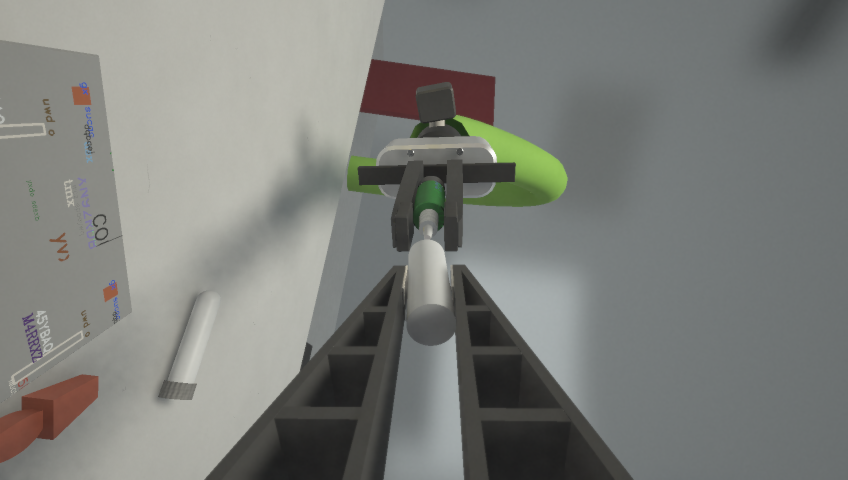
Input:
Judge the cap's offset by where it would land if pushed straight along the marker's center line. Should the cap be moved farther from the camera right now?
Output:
No
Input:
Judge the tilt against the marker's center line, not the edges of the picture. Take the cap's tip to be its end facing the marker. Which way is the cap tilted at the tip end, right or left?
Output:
Left
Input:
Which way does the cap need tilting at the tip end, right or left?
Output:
Right
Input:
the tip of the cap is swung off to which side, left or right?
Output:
left
